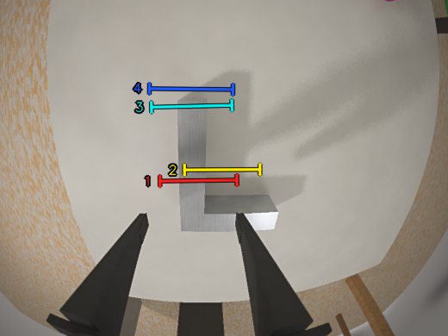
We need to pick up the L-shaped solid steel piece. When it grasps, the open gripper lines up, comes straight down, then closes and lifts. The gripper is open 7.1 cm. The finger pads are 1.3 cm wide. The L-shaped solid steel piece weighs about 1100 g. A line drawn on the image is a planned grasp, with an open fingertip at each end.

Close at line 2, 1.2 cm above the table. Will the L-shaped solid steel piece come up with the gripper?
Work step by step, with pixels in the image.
Open fingertips: (184, 169) and (259, 169)
Way in: a finger hits the L-shaped solid steel piece at (181, 187).
Answer: No
